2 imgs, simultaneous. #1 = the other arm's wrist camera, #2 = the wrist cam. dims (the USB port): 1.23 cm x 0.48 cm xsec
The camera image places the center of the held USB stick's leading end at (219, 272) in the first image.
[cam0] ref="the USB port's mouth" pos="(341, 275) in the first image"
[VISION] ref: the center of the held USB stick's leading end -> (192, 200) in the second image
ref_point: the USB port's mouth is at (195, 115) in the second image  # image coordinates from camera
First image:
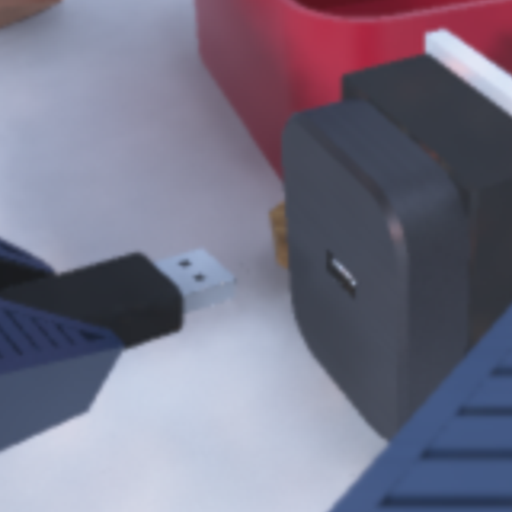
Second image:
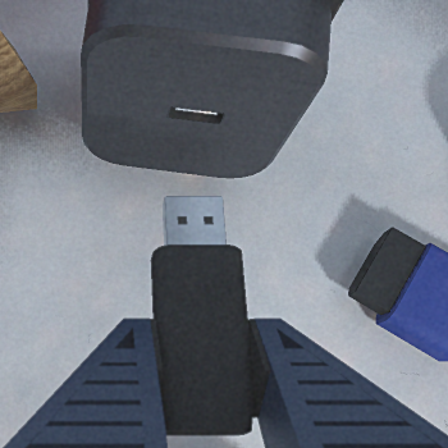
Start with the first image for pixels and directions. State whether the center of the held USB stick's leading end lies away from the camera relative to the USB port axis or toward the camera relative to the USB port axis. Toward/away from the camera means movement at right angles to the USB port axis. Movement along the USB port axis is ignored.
toward
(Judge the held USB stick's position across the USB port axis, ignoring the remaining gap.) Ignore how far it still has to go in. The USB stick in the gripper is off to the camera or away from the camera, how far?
To the camera, 6.7 mm.
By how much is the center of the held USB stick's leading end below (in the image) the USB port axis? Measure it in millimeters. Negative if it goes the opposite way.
-8.1
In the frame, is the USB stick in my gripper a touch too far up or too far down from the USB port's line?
up
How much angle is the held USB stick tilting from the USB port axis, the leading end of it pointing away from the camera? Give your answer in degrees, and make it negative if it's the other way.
11
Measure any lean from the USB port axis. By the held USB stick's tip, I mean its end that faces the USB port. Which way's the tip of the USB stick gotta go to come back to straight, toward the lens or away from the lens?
Toward
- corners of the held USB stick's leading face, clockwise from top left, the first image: (202, 247), (237, 277), (236, 298), (201, 267)
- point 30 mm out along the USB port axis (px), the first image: (199, 324)
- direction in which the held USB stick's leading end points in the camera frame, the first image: [0.74, -0.23, 0.63]
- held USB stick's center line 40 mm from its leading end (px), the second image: (203, 390)
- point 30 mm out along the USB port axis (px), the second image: (181, 238)
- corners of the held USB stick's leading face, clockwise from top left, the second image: (164, 195), (223, 195), (218, 206), (161, 206)
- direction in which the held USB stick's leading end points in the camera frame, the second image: [0.00, -0.94, 0.33]
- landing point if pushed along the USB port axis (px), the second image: (204, 91)
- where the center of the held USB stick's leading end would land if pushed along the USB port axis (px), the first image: (340, 233)
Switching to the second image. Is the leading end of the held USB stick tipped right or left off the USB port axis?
left
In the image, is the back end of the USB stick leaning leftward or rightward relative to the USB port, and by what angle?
Rightward, 9°
